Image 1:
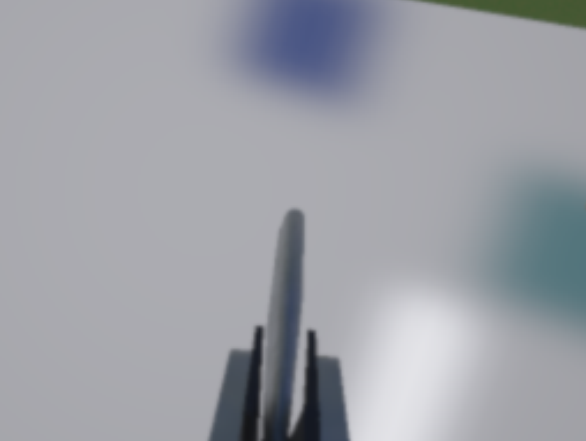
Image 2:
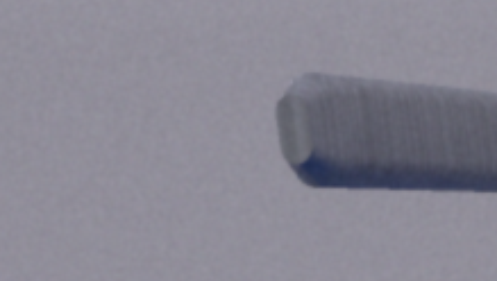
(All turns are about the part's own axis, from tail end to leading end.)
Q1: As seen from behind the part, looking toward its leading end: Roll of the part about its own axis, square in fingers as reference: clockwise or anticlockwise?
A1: clockwise
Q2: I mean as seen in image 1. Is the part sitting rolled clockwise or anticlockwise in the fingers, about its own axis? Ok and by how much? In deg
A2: clockwise, 17.6°
